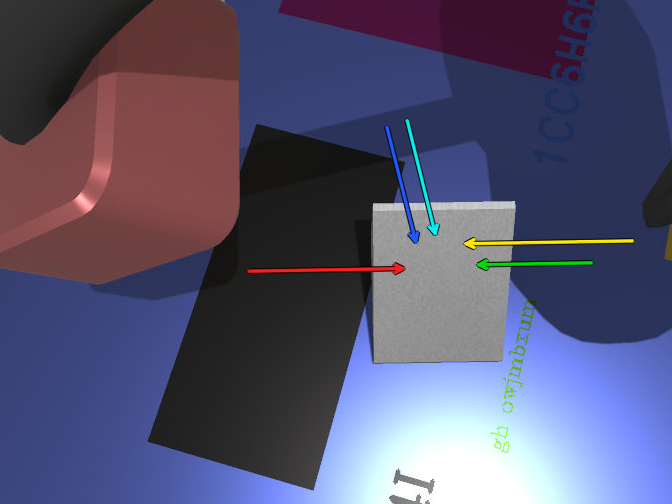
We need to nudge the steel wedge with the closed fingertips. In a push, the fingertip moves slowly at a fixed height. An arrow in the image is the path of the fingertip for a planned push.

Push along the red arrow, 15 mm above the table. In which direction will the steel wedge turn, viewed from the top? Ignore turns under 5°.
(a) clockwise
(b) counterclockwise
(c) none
c
